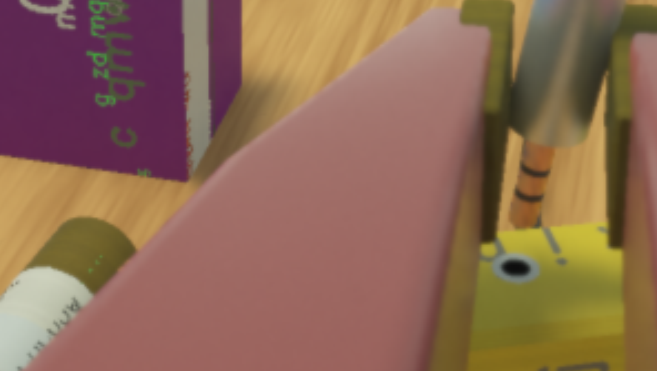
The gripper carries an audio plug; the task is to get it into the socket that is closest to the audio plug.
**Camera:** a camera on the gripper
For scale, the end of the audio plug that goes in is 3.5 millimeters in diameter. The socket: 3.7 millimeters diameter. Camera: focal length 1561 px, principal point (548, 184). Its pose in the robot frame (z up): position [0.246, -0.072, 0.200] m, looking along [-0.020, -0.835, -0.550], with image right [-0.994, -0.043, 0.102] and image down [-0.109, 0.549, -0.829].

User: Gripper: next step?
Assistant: Swing the audio plug's rear end 6.8° to the left, pivoting on its bottom. Shift the audio plug 2 mm further from the camera. Then push it straight in.

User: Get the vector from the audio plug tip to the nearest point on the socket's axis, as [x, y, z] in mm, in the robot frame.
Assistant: [0.0, -1.9, 0.0]

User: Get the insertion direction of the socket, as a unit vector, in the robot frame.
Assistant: [0.00, 0.00, -1.00]

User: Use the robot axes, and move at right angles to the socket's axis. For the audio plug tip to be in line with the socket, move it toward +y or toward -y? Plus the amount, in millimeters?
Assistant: 2 mm -y

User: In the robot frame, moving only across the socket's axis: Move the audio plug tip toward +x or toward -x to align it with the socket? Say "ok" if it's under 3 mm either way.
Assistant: ok

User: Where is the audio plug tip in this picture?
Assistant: (521, 222)

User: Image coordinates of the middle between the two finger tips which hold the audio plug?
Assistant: (560, 61)

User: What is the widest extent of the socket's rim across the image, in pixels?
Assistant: 31

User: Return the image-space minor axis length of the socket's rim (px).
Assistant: 18

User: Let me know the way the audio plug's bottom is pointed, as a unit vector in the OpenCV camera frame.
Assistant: [-0.22, 0.81, 0.54]

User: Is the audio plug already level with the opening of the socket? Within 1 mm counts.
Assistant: No

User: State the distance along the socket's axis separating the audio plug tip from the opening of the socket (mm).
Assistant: 8

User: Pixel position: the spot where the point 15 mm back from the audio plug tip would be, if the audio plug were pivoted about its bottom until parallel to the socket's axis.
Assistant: (533, 114)

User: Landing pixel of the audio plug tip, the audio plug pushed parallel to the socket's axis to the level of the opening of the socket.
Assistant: (514, 277)
